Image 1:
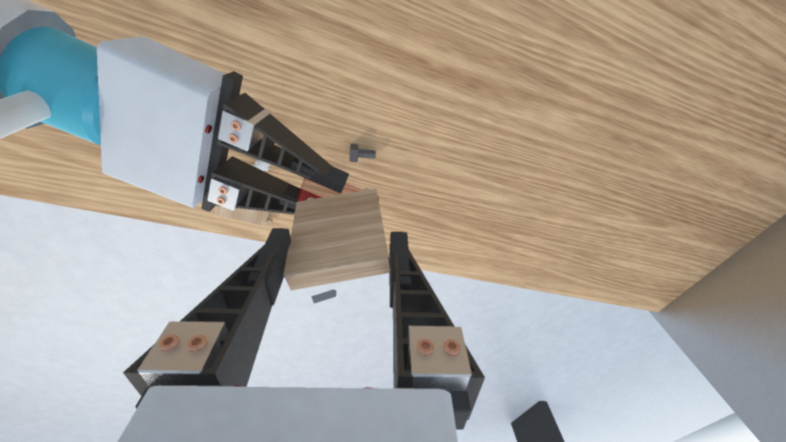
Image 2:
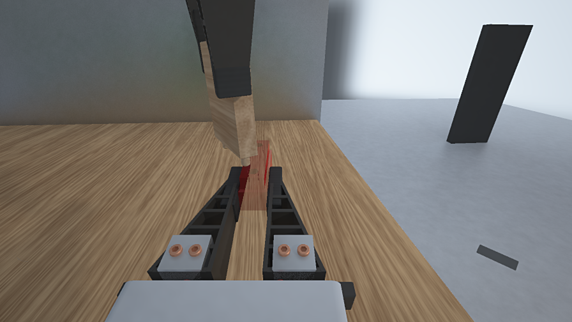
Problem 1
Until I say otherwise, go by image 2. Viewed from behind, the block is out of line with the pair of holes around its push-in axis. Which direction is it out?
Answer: Counterclockwise
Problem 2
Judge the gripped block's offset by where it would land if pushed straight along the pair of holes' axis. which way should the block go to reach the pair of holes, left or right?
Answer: right
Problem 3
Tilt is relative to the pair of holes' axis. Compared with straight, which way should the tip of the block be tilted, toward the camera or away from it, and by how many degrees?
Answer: Away from the camera, 7°
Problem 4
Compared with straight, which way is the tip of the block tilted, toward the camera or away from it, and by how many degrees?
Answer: Toward the camera, 7°
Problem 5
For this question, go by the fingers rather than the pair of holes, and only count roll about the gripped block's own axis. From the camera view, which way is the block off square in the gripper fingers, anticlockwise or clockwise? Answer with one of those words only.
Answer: anticlockwise
